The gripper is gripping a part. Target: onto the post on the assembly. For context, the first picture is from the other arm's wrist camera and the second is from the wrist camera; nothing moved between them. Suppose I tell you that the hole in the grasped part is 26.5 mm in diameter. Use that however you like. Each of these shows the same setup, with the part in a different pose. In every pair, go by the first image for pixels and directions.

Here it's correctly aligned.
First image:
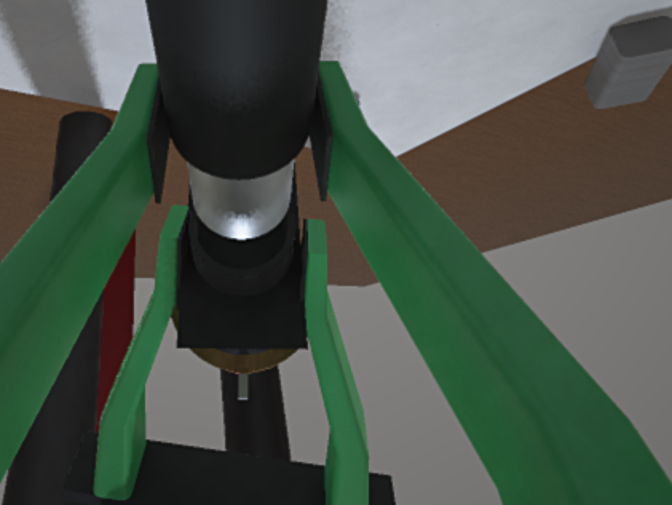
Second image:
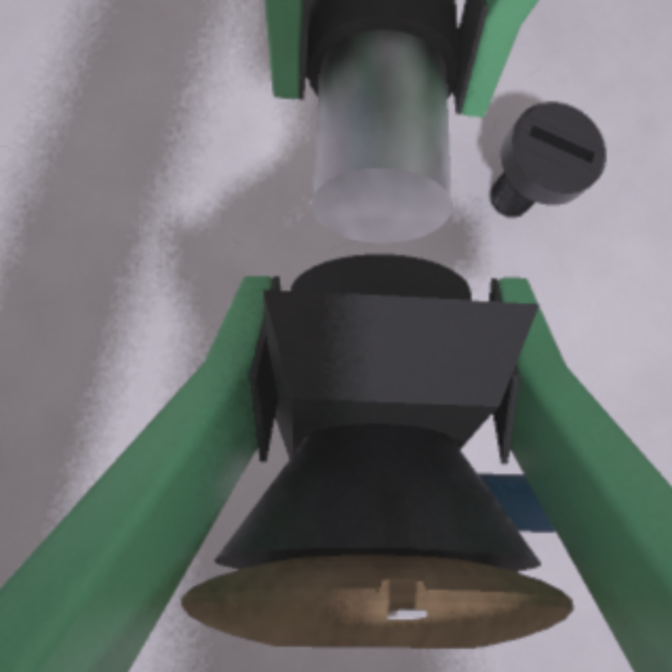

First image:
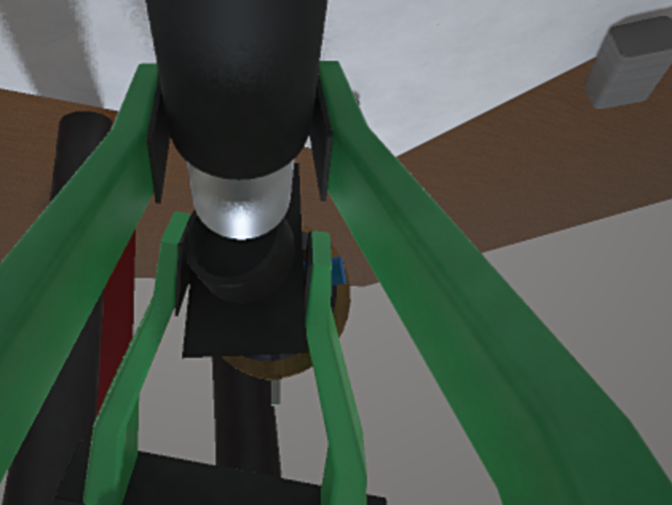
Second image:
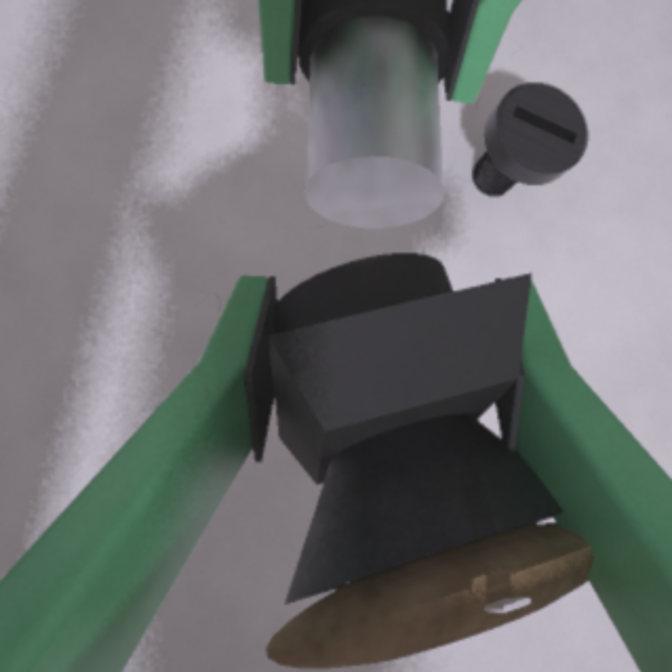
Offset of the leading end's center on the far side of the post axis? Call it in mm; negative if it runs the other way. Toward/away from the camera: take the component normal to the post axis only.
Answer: -1
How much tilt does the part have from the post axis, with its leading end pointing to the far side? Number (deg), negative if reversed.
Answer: 1

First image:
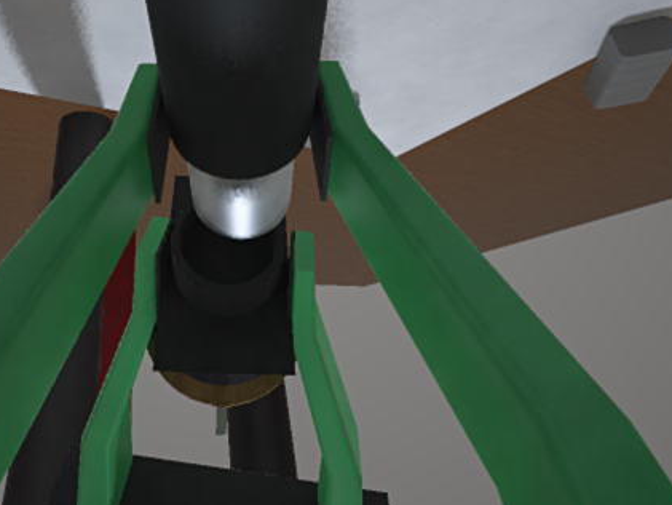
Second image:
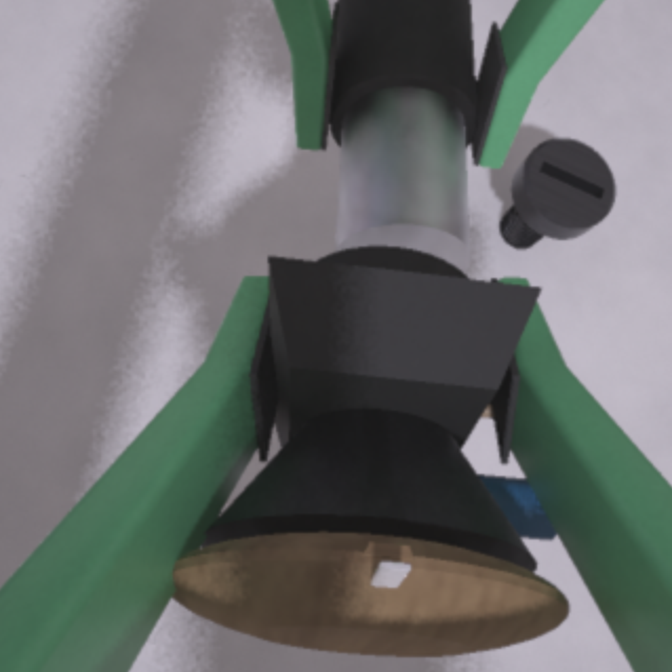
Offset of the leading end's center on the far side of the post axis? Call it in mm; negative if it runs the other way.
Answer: -7
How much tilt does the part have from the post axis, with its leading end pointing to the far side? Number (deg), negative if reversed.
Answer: 5

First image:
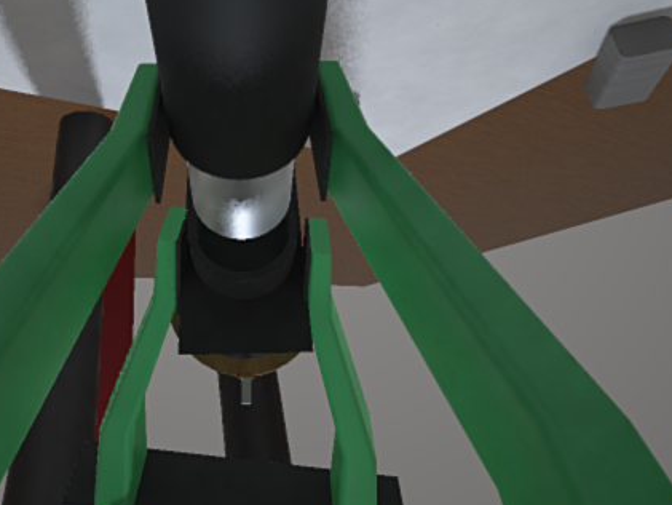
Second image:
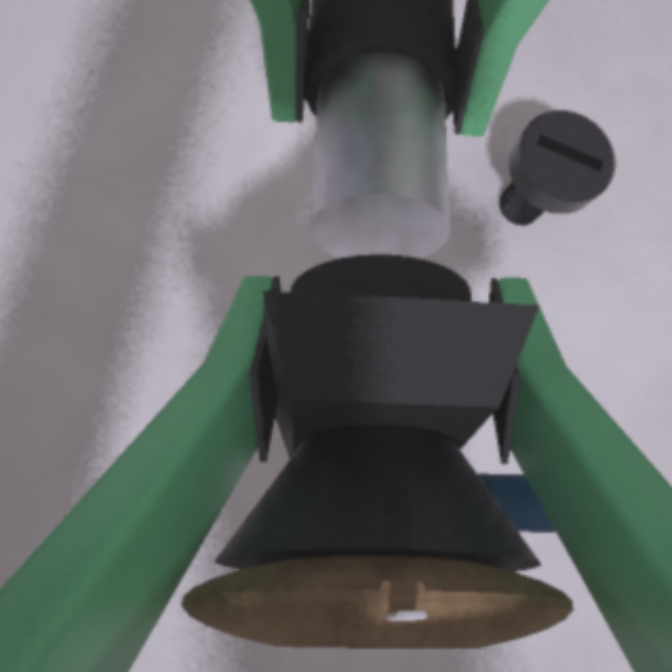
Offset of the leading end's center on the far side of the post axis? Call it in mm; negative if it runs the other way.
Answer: -2
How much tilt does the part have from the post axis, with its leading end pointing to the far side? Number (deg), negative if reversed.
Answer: 0

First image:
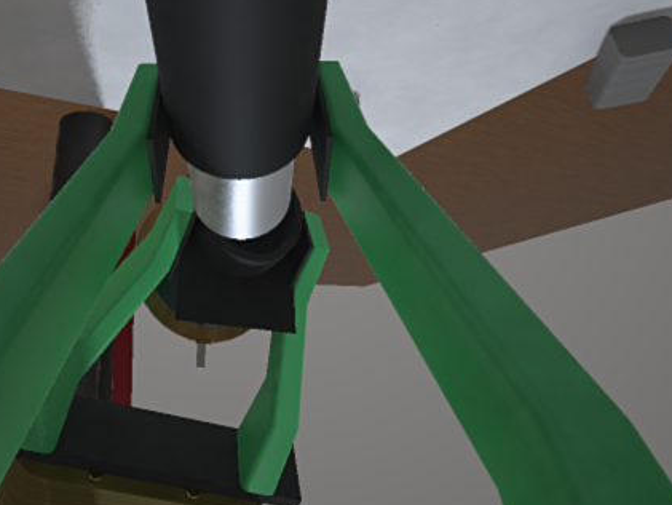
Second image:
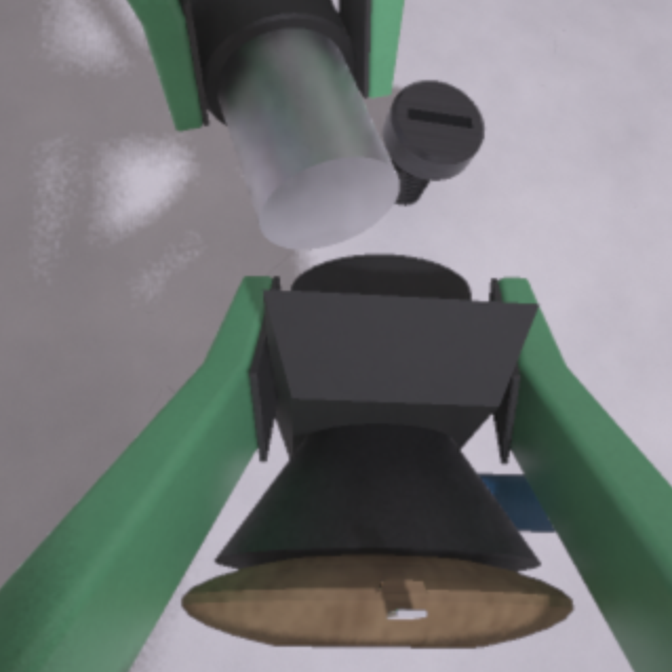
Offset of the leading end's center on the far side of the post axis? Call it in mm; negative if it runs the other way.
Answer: 5
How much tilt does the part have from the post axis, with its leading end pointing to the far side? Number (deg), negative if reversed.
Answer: -4

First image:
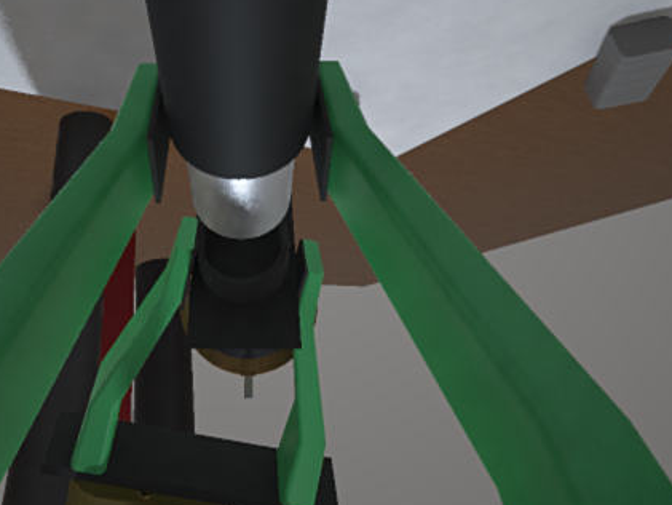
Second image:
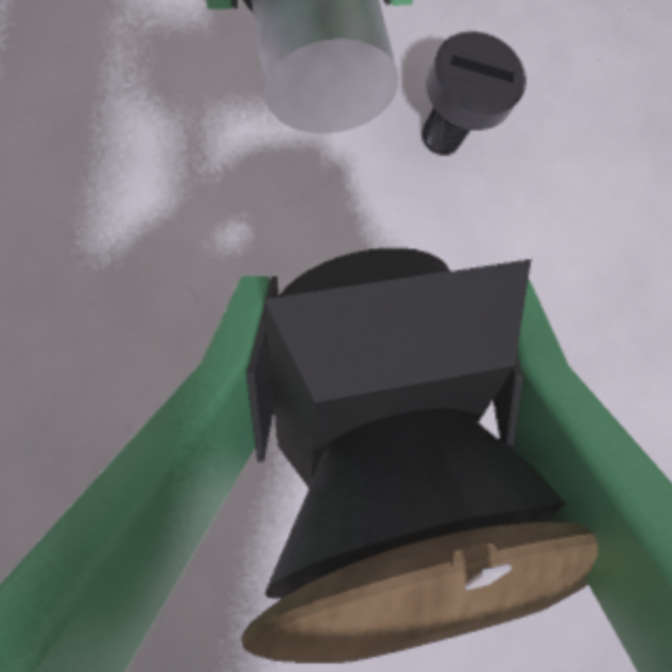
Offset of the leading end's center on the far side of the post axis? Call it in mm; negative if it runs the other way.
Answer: 6
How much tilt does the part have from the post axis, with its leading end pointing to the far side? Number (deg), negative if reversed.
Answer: 3
